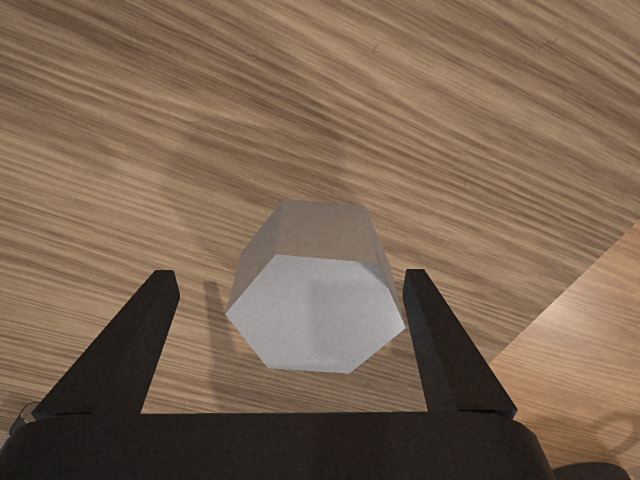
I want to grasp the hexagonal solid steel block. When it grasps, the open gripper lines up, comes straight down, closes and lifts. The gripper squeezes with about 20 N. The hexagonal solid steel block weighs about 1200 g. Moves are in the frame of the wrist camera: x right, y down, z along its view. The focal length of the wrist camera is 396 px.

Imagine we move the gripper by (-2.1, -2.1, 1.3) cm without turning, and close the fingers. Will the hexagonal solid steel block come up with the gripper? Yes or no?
No

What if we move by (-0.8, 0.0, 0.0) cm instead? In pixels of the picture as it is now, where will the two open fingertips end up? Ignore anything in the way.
(157, 282) and (384, 281)

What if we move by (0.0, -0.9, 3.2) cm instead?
(201, 256) and (389, 255)
